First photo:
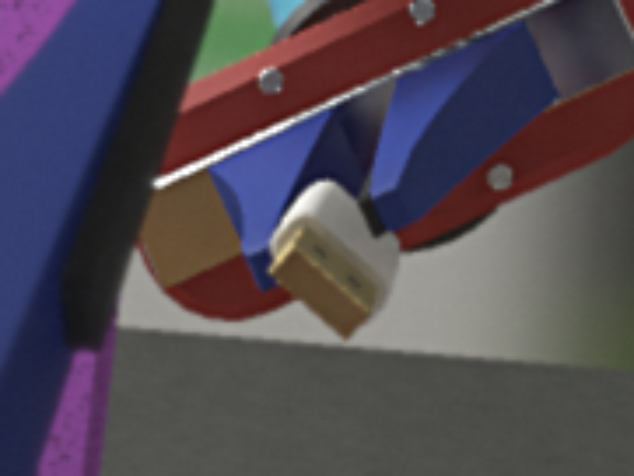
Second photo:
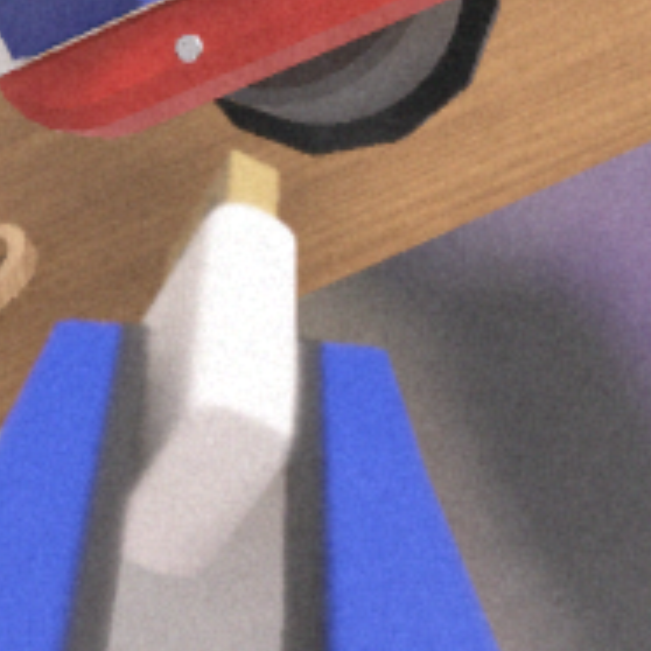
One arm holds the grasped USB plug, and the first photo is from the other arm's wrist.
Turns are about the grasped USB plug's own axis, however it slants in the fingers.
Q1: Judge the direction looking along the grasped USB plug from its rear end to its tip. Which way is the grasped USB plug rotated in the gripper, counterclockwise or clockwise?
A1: Clockwise

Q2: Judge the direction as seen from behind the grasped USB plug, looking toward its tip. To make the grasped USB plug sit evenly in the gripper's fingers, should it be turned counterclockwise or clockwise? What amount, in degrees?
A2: 24 degrees counterclockwise

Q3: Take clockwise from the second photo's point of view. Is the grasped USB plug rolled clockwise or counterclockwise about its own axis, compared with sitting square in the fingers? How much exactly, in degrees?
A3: 24 degrees clockwise

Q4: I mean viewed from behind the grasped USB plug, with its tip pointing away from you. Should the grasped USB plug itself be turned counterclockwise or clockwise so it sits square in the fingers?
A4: Counterclockwise
